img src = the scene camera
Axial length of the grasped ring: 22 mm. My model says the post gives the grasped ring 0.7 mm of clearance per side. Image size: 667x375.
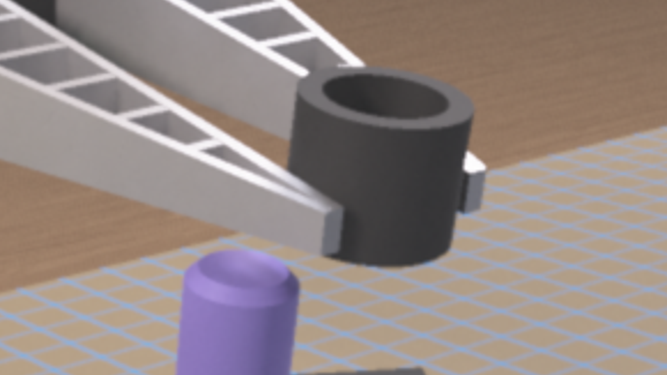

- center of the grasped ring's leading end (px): (365, 232)
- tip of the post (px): (243, 268)
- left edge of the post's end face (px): (198, 263)
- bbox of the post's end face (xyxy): [198, 249, 288, 288]
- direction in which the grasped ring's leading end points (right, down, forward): [-0.11, 0.87, 0.49]
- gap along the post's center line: 4.1 mm
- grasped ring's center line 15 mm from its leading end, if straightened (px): (377, 139)
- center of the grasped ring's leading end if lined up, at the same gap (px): (245, 243)
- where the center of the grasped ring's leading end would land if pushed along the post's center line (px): (362, 257)

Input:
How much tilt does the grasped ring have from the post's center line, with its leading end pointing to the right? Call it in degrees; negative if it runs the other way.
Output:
-1

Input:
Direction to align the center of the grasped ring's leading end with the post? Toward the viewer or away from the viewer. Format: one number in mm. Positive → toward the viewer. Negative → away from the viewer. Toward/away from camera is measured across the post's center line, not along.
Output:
9.1

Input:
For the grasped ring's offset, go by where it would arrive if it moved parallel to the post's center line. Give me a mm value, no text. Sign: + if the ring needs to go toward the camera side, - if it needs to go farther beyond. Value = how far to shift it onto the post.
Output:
9.1

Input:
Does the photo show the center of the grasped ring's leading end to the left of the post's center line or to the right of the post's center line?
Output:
right
